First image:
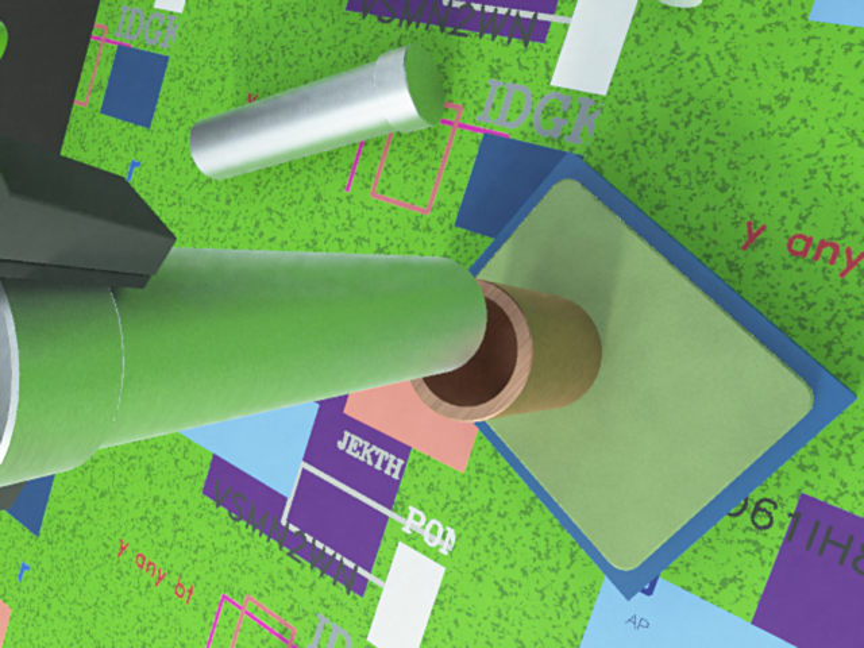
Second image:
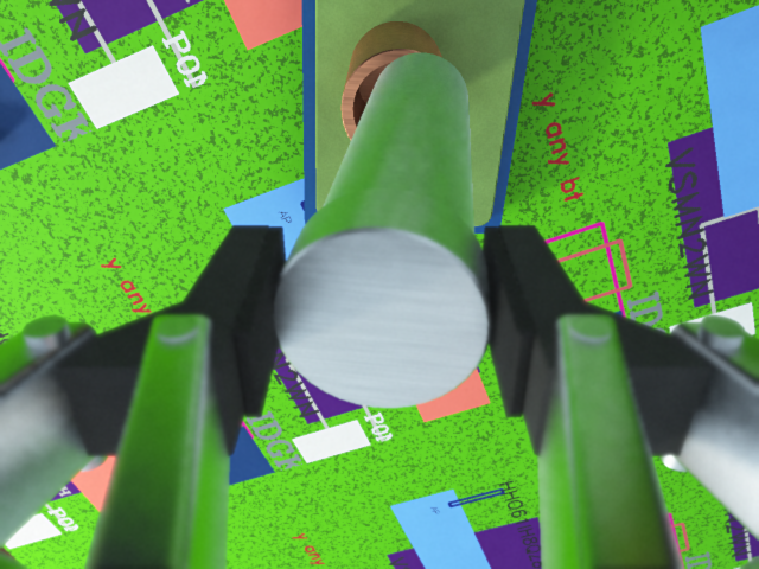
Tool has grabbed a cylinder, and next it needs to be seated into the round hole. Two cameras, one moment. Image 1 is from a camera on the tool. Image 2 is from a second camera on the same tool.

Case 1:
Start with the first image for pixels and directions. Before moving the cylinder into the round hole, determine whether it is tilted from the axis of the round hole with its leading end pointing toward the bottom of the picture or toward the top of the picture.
Up
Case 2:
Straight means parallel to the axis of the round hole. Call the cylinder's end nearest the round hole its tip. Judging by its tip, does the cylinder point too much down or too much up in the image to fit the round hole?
up
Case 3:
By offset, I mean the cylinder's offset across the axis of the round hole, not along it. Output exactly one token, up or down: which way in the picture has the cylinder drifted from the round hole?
up
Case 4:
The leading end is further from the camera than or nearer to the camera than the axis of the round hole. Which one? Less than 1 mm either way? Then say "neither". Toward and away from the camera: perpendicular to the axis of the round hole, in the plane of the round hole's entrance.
Further
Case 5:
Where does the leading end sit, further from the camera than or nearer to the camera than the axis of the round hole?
Further
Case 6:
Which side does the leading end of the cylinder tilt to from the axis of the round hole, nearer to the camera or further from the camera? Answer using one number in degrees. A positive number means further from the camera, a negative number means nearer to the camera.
-2
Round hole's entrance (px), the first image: (464, 349)
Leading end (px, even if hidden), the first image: (439, 314)
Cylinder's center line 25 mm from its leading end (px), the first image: (381, 319)
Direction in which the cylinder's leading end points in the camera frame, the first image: [0.52, -0.04, 0.85]
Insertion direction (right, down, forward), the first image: [0.49, 0.06, 0.87]
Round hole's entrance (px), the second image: (399, 110)
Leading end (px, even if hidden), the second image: (420, 100)
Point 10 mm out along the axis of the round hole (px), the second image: (400, 119)
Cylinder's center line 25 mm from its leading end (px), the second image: (415, 127)
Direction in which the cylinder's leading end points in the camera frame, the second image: [0.10, -0.54, 0.84]
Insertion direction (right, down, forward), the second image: [0.00, -0.51, 0.86]
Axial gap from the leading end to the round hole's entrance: 12.8 mm
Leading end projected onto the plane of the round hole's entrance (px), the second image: (418, 90)
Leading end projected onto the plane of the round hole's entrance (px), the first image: (462, 316)
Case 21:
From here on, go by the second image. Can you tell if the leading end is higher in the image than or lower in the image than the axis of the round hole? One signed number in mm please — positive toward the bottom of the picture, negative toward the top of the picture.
-6.3
